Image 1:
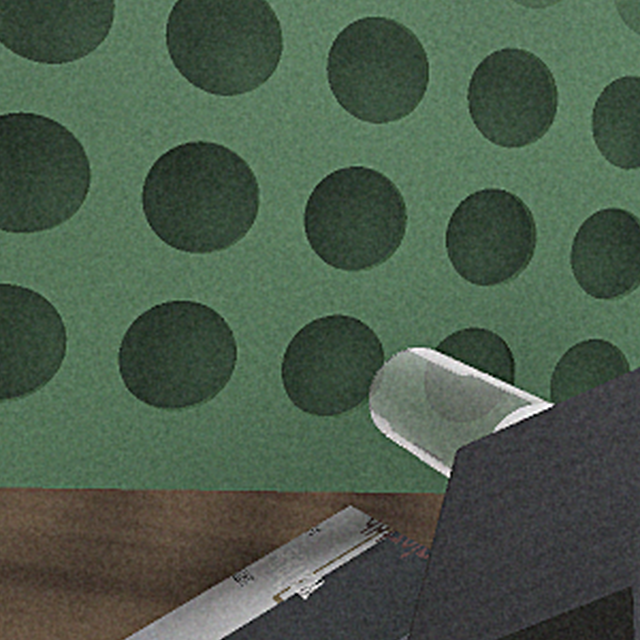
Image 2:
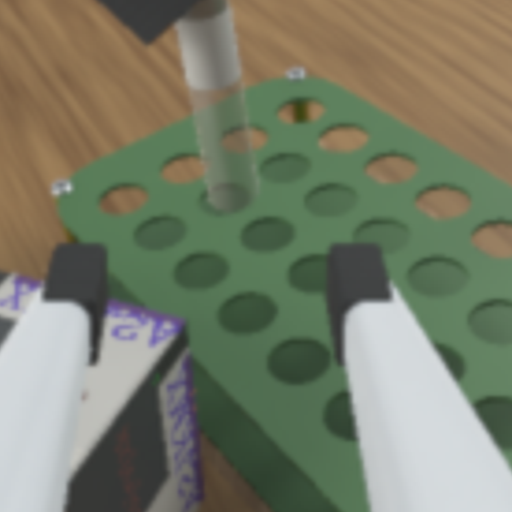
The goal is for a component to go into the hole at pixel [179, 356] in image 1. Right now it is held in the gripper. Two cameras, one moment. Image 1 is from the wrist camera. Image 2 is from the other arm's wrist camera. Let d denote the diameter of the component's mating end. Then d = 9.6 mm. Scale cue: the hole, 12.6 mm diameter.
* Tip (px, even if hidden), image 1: (412, 393)
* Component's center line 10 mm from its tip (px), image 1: (451, 415)
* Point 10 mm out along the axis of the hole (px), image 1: (198, 373)
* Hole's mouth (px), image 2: (201, 270)
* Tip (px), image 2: (235, 198)
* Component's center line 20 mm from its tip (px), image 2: (219, 110)
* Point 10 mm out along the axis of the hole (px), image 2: (193, 234)
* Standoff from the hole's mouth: 27.5 mm
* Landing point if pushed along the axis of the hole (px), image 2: (253, 304)
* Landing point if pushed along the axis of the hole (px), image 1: (327, 346)

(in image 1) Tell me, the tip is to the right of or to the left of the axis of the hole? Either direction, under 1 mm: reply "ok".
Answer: Right

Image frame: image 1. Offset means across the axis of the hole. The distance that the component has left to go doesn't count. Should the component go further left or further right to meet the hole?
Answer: left

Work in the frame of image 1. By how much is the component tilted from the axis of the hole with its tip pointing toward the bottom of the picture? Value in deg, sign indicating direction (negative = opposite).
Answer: 0.0
